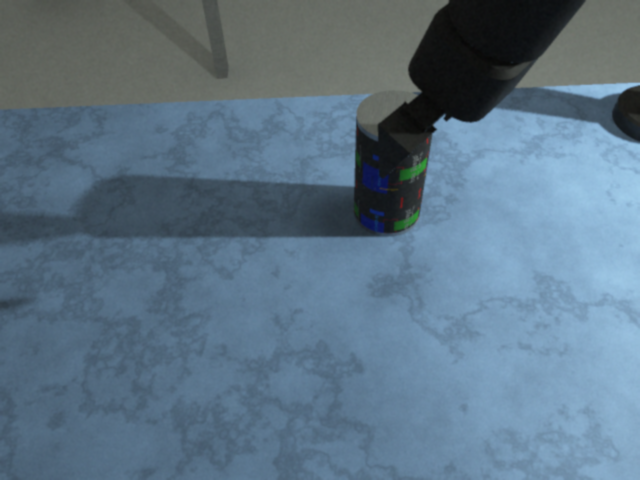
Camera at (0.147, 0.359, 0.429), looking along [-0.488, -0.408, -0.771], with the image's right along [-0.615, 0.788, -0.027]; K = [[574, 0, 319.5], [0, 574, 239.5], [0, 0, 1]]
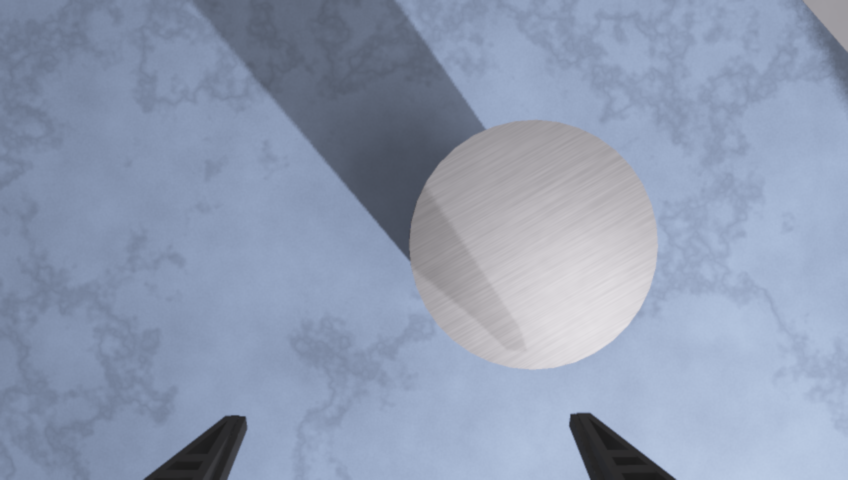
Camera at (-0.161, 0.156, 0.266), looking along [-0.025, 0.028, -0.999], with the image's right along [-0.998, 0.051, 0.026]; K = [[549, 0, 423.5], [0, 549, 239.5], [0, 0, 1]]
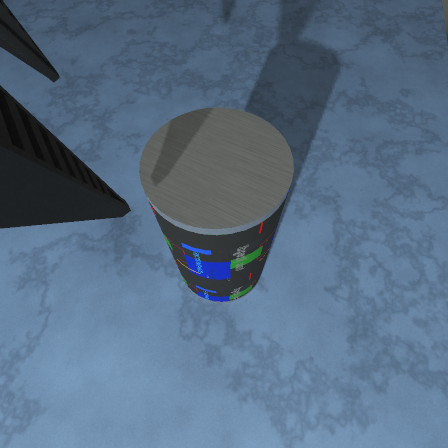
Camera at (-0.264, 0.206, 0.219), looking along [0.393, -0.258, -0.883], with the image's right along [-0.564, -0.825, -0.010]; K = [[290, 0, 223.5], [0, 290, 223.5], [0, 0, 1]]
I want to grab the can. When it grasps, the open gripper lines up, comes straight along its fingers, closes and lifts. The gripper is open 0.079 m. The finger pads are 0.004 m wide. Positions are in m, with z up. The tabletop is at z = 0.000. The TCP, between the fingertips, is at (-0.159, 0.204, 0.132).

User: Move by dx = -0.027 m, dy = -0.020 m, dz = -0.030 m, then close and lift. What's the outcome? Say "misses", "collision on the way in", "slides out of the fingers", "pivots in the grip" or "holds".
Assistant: slides out of the fingers

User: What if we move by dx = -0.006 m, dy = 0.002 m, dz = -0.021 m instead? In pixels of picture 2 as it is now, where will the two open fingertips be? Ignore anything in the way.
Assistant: (289, 401) and (568, 399)

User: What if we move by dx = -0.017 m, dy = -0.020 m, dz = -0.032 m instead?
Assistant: (332, 313) and (592, 313)

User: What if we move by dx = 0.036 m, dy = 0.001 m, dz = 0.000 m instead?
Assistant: (96, 435) and (422, 432)

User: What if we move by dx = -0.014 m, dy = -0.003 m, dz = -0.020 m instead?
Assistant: (317, 381) and (595, 379)
